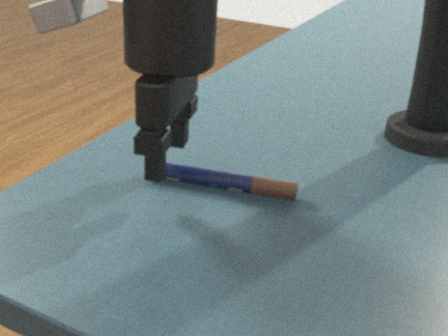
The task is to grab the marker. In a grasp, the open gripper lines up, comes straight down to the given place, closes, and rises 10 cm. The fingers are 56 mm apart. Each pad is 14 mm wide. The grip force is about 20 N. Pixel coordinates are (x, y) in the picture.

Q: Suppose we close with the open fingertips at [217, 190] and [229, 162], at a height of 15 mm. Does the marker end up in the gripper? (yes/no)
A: no
